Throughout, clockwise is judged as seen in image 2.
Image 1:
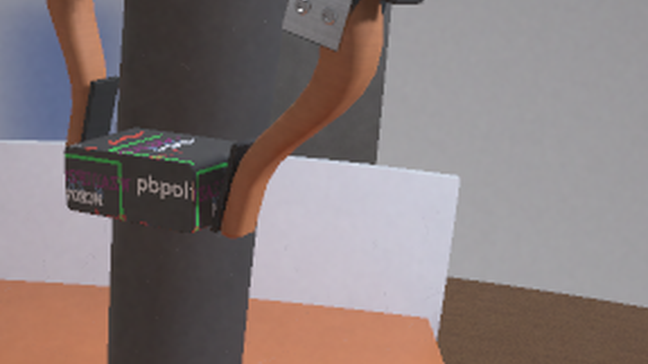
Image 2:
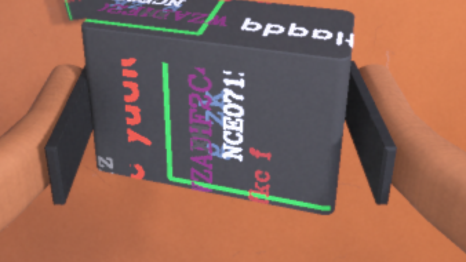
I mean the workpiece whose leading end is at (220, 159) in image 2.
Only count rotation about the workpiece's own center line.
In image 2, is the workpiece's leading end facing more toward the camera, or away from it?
Away
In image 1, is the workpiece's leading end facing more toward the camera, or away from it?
Toward
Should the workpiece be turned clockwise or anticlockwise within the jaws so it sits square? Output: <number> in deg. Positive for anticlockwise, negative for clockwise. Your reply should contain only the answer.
+15
